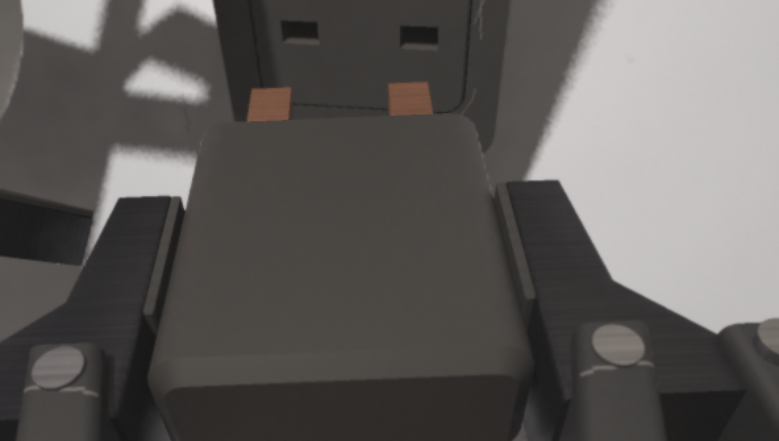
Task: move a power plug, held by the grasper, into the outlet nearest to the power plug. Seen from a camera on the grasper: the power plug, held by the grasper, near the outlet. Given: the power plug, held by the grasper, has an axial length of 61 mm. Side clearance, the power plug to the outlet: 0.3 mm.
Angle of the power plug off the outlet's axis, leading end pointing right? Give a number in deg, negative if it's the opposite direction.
-10

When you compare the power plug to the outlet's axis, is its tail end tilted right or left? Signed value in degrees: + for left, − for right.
-10

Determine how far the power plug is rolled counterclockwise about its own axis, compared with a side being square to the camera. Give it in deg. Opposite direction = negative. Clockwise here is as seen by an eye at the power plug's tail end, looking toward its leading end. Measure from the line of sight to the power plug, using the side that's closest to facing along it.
2

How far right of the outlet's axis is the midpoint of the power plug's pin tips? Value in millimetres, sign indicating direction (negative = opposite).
0.1

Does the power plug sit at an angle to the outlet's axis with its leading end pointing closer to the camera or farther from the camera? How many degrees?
Farther, 3°

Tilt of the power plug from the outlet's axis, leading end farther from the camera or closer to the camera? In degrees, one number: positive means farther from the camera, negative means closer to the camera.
3

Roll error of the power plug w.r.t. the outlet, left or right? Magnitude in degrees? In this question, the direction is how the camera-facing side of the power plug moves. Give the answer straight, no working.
0°

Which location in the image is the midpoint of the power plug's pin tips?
[340, 94]

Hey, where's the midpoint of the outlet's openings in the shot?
[358, 35]

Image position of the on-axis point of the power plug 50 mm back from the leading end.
[343, 337]

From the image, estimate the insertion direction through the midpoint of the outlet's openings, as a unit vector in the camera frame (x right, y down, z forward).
[0.15, -0.68, 0.72]

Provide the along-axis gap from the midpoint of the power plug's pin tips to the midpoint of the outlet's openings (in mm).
19.4 mm

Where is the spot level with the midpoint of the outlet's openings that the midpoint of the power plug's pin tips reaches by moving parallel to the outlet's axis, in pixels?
[358, 36]

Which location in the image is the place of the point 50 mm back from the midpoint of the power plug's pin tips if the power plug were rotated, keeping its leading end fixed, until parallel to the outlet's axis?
[263, 333]
